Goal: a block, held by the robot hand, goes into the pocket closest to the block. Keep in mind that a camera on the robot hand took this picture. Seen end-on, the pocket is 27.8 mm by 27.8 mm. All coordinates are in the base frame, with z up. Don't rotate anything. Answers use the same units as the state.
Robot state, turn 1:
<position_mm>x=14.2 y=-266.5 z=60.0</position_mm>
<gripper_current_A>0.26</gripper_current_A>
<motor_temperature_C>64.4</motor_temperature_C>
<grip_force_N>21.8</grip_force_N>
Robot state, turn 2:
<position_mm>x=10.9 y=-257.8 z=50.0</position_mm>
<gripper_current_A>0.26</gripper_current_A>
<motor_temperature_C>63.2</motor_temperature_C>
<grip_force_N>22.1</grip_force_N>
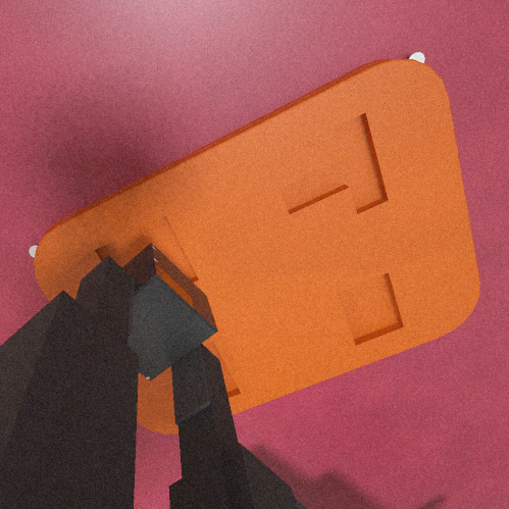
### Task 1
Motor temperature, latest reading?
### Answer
63.2 C

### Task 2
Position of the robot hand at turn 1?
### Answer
x=14.2 y=-266.5 z=60.0

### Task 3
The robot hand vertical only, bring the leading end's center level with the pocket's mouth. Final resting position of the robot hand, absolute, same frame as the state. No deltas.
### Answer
x=10.9 y=-257.8 z=29.0
